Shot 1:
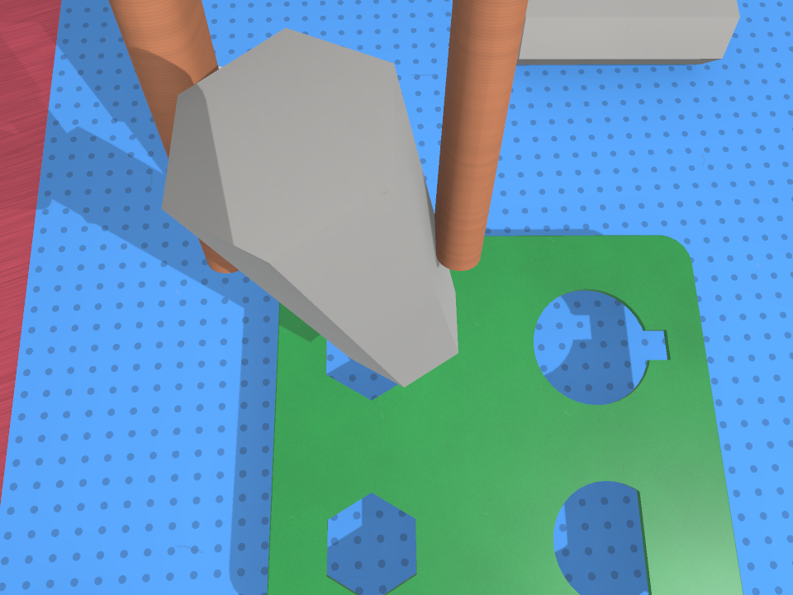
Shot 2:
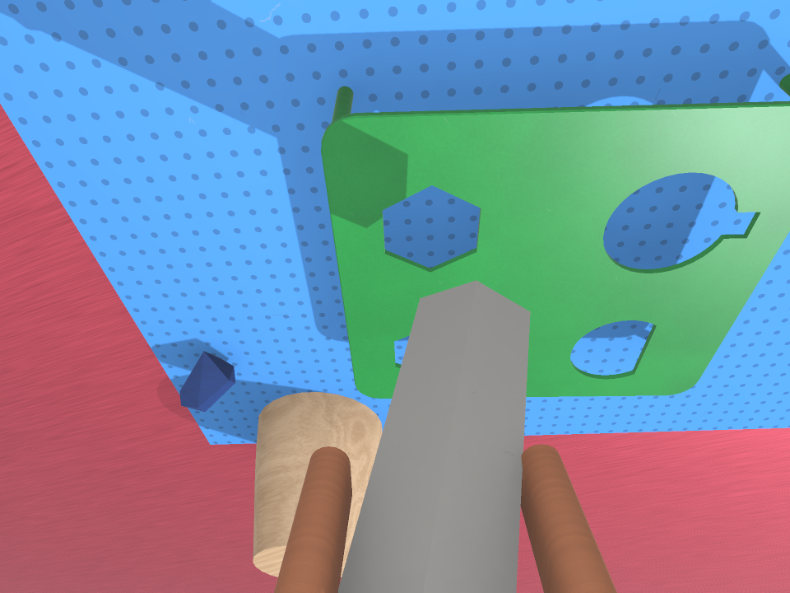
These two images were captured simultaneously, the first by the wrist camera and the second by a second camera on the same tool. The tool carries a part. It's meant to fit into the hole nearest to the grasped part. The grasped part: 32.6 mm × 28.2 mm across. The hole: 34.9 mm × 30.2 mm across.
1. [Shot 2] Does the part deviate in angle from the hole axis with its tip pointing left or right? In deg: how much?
right, 11°
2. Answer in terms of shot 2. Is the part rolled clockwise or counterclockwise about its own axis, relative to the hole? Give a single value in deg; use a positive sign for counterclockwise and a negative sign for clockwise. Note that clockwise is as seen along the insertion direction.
0
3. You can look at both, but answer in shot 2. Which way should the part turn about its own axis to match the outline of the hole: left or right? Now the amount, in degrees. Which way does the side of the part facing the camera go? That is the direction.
0°
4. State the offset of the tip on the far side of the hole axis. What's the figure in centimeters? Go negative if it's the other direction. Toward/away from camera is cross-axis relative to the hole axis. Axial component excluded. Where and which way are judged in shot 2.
0.17
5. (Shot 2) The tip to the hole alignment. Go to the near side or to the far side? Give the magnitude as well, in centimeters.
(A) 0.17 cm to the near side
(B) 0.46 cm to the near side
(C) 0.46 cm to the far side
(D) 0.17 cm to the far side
A
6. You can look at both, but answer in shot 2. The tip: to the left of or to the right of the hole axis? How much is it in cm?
right, 0.93 cm
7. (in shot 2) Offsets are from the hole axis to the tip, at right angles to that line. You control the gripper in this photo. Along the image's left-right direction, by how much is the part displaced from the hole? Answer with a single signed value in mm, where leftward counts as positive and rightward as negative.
-9.3 mm
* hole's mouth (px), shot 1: [371, 347]
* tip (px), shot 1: [403, 325]
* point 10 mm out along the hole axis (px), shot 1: [370, 342]
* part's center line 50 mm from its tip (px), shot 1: [354, 251]
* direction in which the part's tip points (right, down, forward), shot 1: [0.19, 0.31, 0.93]
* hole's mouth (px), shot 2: [431, 231]
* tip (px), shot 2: [472, 327]
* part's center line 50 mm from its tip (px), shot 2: [443, 500]
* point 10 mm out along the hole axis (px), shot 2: [432, 252]
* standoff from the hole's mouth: 3.99 cm
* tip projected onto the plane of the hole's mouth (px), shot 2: [460, 233]
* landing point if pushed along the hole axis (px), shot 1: [399, 349]
